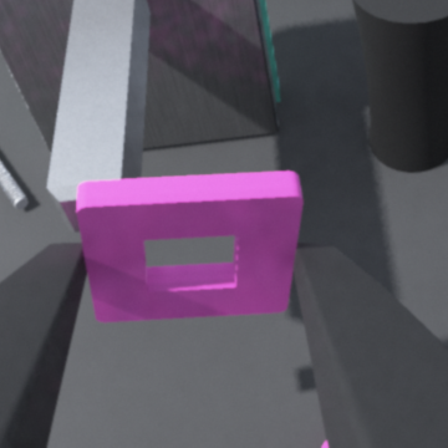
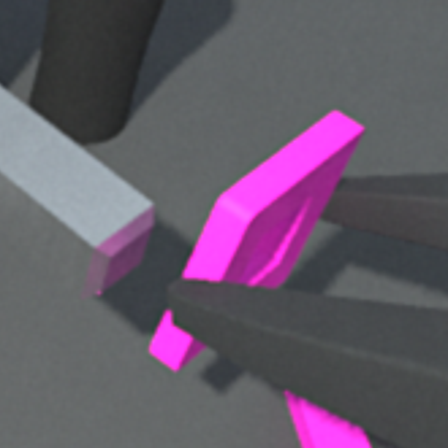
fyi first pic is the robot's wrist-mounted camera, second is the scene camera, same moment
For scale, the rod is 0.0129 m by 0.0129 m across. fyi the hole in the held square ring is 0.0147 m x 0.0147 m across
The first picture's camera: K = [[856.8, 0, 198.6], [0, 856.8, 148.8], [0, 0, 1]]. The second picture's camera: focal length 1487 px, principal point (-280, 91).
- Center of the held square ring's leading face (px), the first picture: (189, 239)
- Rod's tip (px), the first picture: (93, 214)
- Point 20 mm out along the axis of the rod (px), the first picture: (83, 318)
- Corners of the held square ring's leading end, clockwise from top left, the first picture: (76, 180), (299, 169), (283, 288), (96, 298)
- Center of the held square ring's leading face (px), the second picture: (241, 231)
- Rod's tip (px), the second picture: (125, 259)
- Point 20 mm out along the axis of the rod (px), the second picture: (235, 347)
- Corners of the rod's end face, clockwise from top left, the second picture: (110, 256), (152, 225), (140, 262), (99, 293)
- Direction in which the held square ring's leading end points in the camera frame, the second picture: [-0.67, -0.53, 0.52]
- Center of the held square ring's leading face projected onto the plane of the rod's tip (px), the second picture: (201, 200)
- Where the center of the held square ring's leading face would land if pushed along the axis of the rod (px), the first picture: (189, 201)
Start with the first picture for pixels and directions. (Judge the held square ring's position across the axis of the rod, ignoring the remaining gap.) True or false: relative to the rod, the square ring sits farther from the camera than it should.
False
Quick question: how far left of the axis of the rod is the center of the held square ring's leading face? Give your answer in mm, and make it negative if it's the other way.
-16.3
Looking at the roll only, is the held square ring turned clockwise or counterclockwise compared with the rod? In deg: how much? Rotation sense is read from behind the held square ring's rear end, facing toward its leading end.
10° clockwise
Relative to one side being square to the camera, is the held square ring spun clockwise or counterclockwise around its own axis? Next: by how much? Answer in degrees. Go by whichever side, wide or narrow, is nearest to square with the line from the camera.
2° clockwise
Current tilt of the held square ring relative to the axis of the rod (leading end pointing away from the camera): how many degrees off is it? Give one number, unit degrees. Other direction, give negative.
+1
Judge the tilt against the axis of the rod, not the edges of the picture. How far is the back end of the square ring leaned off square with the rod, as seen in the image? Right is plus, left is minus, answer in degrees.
4°
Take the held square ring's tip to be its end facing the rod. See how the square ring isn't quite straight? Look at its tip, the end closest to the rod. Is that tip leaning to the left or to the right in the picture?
Left
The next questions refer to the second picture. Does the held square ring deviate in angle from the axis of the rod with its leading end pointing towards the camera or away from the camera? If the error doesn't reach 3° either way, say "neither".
neither
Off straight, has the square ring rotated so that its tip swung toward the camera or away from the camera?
Toward the camera
